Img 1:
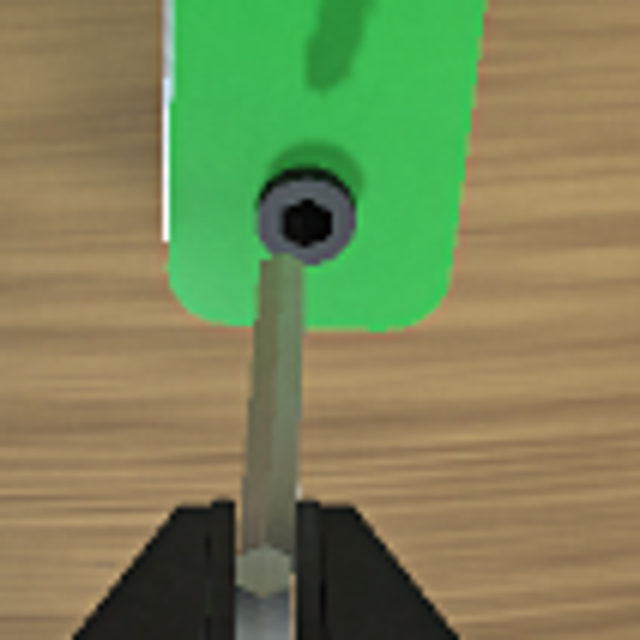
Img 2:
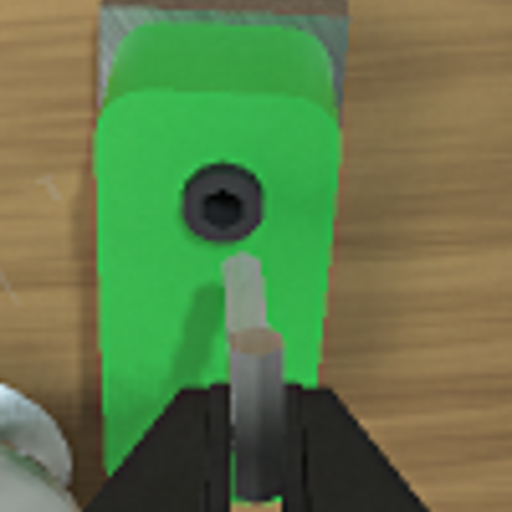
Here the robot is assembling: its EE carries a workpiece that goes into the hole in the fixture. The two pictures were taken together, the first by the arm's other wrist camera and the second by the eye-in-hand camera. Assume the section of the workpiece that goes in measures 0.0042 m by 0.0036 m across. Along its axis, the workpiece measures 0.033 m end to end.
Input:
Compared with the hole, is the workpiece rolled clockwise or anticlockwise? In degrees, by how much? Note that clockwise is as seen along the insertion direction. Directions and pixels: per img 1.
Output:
Unclear from this view: probably between 14° clockwise and 19° anticlockwise. I'd look again from closer, or from another side.

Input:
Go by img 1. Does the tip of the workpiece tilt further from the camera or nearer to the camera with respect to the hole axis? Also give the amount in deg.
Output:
Nearer, 8°

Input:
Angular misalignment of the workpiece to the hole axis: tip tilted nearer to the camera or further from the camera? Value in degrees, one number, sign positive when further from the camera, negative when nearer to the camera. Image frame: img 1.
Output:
-8

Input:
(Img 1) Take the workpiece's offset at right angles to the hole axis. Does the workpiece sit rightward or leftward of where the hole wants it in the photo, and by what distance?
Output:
Leftward, 2.0 mm

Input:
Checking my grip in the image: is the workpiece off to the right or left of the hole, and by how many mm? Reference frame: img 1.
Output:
Left, 2.0 mm

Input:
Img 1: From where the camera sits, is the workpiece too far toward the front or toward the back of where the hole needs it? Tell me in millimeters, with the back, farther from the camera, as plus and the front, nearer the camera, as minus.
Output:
-1.1 mm

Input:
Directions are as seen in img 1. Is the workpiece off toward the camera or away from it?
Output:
toward
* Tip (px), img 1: (282, 270)
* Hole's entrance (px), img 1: (306, 223)
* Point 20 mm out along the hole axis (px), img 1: (312, 361)
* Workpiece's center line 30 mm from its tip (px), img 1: (265, 573)
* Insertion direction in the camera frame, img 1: [0.00, -0.47, 0.88]
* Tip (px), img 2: (242, 269)
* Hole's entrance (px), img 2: (222, 209)
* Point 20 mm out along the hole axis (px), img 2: (217, 331)
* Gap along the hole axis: 9.1 mm
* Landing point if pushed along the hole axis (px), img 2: (242, 217)
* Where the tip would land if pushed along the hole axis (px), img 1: (281, 213)

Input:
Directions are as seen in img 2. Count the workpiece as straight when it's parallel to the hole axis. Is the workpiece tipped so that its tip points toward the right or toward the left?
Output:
Its tip points toward the left.

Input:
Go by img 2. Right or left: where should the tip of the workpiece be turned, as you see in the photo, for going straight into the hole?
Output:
right
